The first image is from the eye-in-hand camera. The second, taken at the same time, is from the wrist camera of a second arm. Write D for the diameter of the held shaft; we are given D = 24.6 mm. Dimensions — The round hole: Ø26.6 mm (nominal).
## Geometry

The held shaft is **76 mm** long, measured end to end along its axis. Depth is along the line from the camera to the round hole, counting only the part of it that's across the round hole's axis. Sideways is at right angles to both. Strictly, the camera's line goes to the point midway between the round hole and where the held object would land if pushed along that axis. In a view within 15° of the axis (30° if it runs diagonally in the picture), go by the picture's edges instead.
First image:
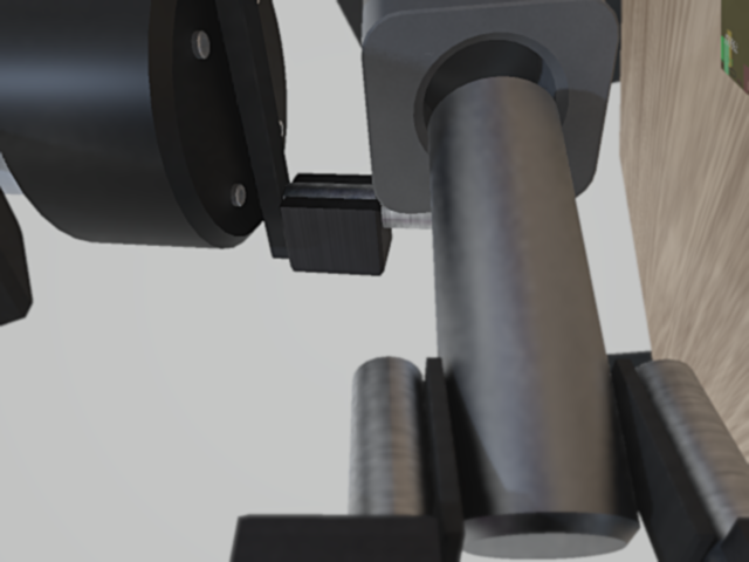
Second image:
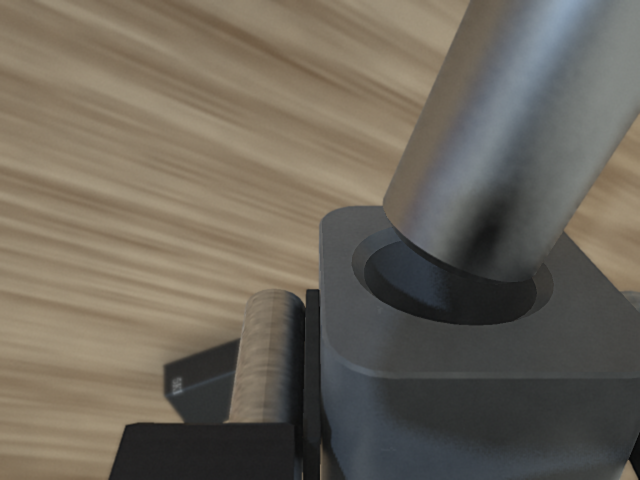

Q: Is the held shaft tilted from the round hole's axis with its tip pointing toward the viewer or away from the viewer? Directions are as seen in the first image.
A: toward
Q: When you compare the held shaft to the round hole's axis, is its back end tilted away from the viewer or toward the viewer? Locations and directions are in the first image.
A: away
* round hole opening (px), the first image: [490, 110]
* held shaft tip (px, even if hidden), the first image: [491, 120]
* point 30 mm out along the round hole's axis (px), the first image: [517, 192]
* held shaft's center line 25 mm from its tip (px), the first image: [503, 225]
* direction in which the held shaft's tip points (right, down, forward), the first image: [0.01, -0.85, 0.53]
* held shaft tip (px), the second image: [453, 241]
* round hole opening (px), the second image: [449, 265]
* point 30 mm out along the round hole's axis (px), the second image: [478, 67]
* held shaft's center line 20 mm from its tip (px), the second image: [518, 119]
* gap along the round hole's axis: 4.6 mm
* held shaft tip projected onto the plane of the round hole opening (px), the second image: [449, 267]
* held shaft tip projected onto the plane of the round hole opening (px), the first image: [488, 110]
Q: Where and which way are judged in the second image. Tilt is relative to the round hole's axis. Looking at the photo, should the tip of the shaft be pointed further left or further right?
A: It should be pointed further right.
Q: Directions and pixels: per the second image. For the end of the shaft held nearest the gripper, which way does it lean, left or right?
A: right
